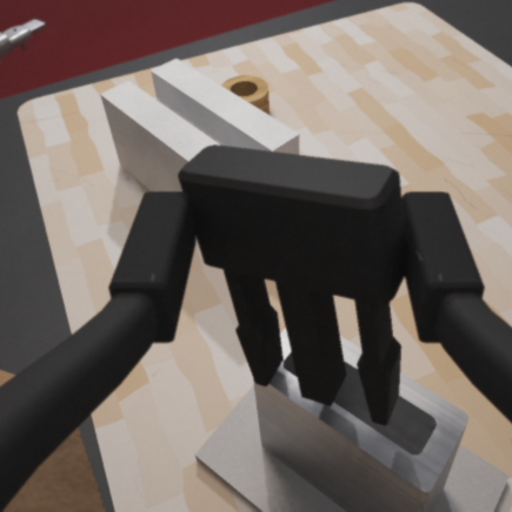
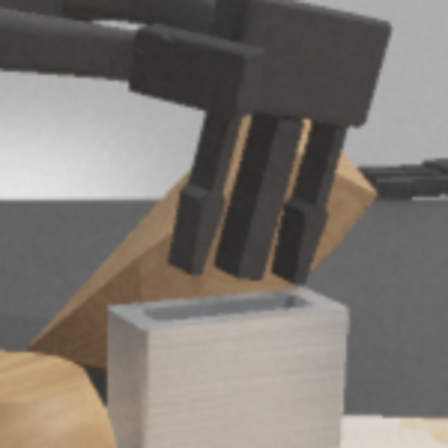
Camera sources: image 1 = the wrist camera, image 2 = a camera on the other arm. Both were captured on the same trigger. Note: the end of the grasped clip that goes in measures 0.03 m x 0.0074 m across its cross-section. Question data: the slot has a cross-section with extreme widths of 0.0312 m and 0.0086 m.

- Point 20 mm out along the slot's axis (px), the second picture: (231, 196)
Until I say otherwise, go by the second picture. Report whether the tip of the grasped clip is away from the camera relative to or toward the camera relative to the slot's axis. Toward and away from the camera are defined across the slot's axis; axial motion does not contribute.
Away
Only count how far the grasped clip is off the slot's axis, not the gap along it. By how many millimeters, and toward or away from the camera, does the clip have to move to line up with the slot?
6 mm toward the camera.
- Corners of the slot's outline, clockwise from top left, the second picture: (137, 310), (293, 294), (317, 305), (157, 322)
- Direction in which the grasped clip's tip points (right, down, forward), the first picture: [0.15, 0.85, 0.50]
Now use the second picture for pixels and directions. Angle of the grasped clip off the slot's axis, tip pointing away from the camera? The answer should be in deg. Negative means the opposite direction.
-2
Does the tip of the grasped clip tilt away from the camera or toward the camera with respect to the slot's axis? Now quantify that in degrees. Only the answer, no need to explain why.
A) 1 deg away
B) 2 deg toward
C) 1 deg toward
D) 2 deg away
B
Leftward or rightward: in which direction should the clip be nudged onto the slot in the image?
Leftward
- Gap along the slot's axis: 5 mm
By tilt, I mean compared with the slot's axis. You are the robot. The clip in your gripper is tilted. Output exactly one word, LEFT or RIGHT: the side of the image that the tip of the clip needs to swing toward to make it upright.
RIGHT
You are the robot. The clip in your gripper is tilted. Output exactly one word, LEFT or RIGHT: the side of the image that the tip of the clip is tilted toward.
LEFT
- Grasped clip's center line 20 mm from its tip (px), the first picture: (309, 310)
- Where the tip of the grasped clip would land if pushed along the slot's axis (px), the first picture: (324, 399)
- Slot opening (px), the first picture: (356, 392)
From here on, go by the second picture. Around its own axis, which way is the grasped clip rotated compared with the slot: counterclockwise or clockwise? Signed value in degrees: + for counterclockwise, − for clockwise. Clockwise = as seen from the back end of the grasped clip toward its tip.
11
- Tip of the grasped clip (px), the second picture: (237, 274)
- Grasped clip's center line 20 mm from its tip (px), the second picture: (265, 166)
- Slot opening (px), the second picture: (227, 307)
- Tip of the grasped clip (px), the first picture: (324, 387)
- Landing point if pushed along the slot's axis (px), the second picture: (236, 299)
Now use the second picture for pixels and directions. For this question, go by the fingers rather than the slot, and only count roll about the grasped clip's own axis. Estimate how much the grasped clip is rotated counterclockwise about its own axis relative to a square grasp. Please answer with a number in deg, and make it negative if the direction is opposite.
-27
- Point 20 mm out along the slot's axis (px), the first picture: (361, 333)
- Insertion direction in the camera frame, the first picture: [0.02, 0.76, 0.65]
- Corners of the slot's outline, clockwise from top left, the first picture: (304, 335), (439, 420), (417, 459), (279, 365)
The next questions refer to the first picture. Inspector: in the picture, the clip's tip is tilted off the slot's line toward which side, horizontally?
Right
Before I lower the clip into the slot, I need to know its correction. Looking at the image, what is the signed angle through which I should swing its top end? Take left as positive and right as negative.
-9°
